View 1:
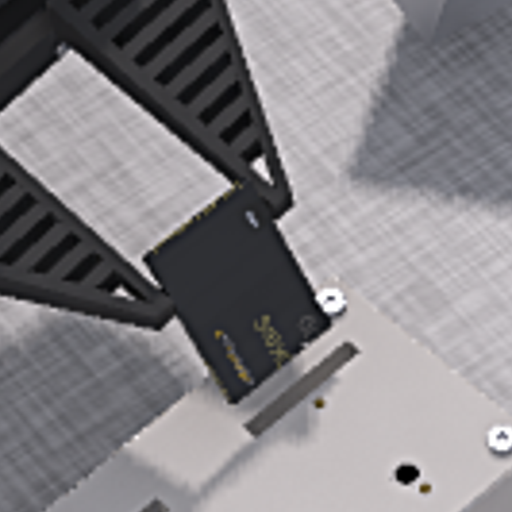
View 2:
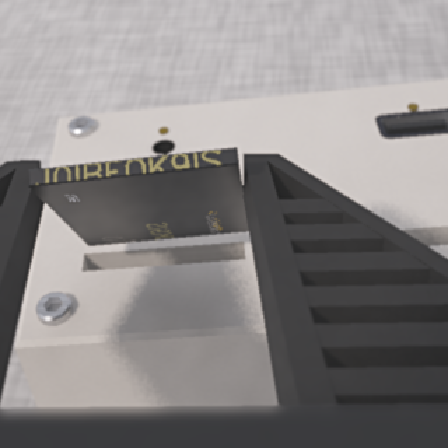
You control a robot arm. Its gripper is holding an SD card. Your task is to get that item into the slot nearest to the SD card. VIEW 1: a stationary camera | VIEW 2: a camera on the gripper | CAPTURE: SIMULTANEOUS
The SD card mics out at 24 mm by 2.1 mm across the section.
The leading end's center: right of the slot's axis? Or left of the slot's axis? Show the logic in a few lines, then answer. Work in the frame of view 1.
Leading end at (281, 365), slot at (301, 388)
Gap along the axis ≈ 7.1 mm
Pushed straight in, it lands at (287, 388)
Its miss has a component of 13.7 px left
Scale that way ≈ 5.63 px/mm
Offset = 13.7 / 5.63 = 2.4 mm
Final answer: Left
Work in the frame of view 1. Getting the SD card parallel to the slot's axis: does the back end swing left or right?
Right
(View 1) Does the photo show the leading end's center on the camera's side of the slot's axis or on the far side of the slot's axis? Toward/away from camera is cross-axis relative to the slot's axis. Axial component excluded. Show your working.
View 1: leading end at (281, 365), slot at (301, 388)
View 2: leading end at (167, 232), slot at (162, 256)
Let g be the gap along the axis, d the offset away from view 1's camera, and s the offset to the right in view 1
s ≈ -2.4 mm
In view 1 it looks 4.8 mm out along the axis: 0.59 g + 0.81 d = 4.8
In view 2 it looks 3.3 mm out along the axis: 0.69 g - 0.56 d + 0.47 s = 3.3
Solving: g = 7.1 mm, d = 0.8 mm
Final answer: Far side
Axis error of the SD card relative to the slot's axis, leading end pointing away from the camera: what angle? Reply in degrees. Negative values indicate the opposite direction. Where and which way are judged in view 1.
-28
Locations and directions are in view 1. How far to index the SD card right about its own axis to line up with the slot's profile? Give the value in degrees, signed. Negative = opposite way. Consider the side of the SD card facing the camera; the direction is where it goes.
0
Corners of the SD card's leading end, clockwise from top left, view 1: (228, 404), (328, 324), (334, 326), (234, 406)
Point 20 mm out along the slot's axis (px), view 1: (285, 322)
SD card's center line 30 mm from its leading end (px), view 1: (201, 226)
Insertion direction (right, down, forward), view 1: [0.00, 0.47, 0.88]
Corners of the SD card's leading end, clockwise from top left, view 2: (88, 233), (247, 218), (248, 232), (89, 246)
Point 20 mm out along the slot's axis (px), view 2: (144, 159)
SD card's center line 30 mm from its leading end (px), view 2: (134, 172)
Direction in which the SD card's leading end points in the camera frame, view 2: [0.18, 0.40, 0.90]
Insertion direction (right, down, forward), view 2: [0.16, 0.82, 0.56]
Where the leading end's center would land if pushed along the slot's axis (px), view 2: (173, 265)
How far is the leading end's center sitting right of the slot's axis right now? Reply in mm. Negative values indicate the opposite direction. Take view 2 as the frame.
1.3
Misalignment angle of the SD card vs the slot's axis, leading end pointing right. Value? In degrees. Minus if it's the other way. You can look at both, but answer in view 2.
5
